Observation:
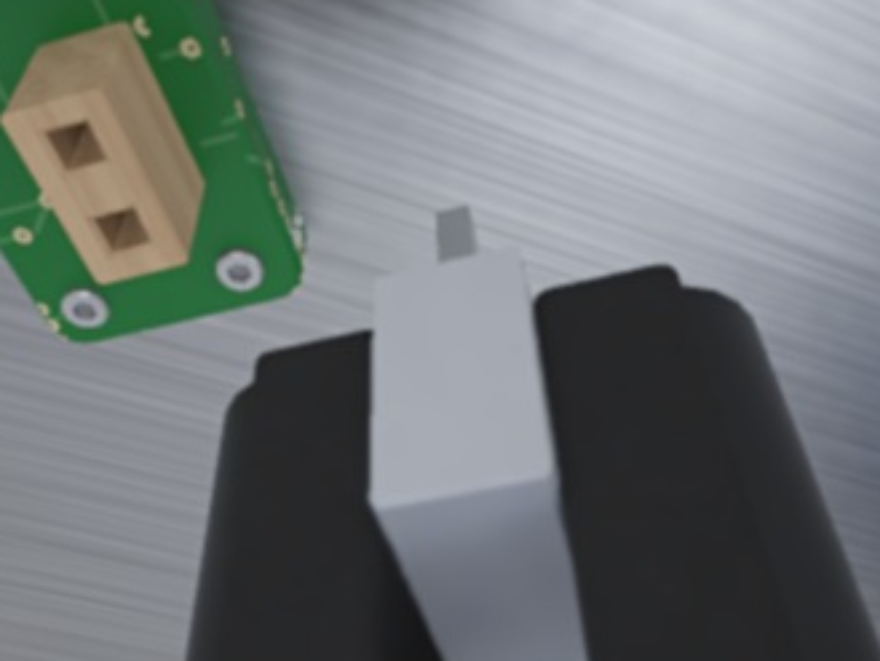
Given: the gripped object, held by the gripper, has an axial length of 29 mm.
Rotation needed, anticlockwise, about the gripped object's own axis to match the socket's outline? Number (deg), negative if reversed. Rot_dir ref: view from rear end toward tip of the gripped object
0.0
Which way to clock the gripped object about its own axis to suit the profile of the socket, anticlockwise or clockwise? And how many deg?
0.0 degrees
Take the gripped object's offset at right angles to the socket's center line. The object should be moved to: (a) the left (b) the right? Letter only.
a
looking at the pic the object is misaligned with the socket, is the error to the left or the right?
to the right
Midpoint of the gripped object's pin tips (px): [468, 266]
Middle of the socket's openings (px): [99, 193]
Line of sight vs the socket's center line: 35.5 degrees
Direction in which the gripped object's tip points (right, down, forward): [0.00, -0.68, 0.73]
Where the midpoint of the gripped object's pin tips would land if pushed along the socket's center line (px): [462, 201]
